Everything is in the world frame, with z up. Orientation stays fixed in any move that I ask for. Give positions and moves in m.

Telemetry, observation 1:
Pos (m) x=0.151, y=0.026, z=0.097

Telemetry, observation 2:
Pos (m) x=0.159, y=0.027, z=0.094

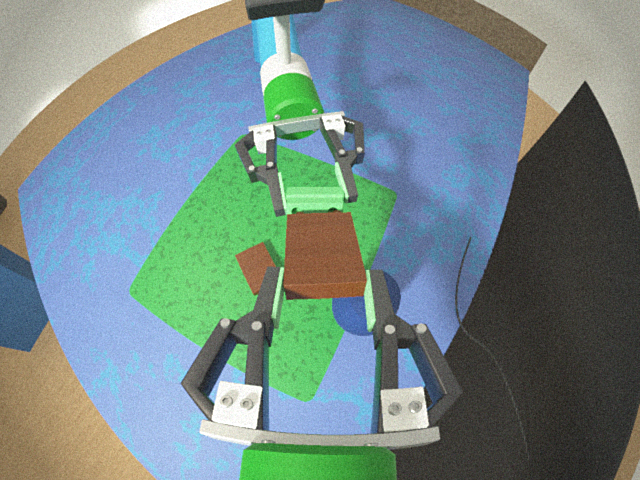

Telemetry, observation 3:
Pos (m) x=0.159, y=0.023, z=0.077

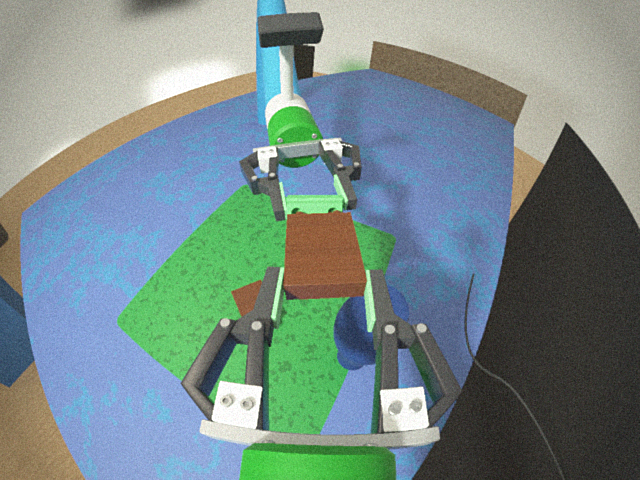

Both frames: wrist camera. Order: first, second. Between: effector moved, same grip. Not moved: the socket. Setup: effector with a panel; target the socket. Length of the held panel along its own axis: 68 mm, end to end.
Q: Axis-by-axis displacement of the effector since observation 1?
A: x=0.008, y=-0.003, z=-0.020
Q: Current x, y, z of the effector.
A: x=0.159, y=0.023, z=0.077
